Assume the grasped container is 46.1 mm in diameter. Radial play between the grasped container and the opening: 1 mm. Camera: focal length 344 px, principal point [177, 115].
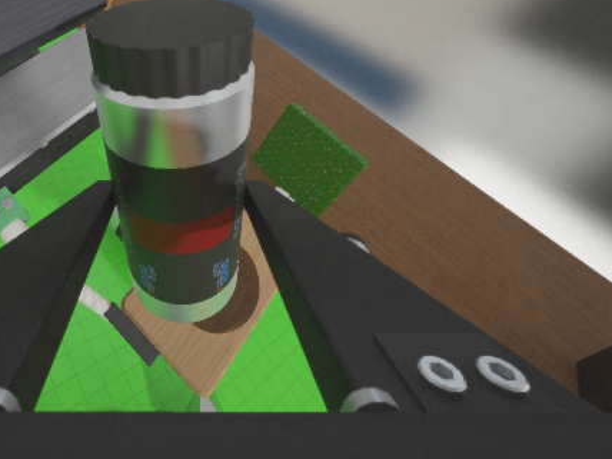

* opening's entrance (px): [216, 280]
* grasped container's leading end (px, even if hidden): [184, 270]
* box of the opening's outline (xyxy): [171, 234, 259, 333]
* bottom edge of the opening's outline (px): [218, 333]
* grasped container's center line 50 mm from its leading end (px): [179, 189]
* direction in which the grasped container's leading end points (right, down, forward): [0.05, 0.84, 0.54]
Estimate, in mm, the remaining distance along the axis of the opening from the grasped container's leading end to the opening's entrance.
Hard to tell from this far: roughly 21 to 42 mm. A closer look would settle it.
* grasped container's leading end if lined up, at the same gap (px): [233, 271]
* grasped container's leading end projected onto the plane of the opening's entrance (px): [174, 280]
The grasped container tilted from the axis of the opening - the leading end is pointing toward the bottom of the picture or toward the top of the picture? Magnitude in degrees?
down, 25°
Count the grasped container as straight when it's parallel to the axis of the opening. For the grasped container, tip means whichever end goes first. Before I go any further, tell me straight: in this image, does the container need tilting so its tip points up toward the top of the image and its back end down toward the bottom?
Yes
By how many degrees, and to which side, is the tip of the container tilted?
10° to the right
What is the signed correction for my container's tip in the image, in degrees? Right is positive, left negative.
-10°
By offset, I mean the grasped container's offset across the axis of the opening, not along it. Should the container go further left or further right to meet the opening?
right
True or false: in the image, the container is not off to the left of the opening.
False
